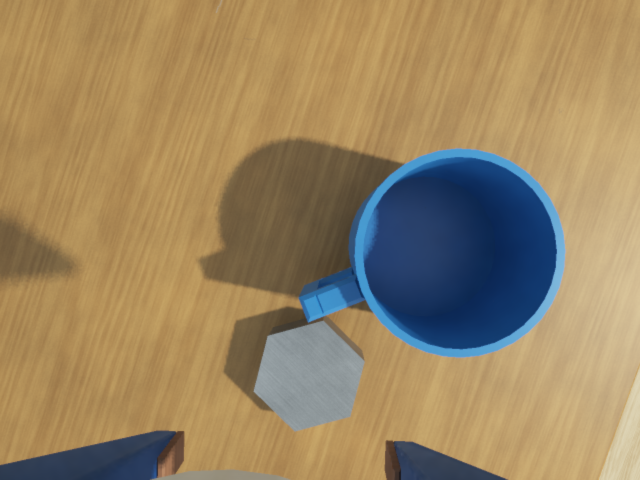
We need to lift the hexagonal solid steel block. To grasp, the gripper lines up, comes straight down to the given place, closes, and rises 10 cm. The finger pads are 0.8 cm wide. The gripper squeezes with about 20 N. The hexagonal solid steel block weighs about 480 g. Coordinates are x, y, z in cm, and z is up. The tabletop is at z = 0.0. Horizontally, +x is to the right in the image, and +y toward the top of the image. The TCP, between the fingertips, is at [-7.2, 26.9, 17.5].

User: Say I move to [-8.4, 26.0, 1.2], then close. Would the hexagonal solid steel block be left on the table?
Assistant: Yes.

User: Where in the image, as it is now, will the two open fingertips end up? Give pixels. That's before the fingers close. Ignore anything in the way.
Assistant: [249, 337] and [335, 341]
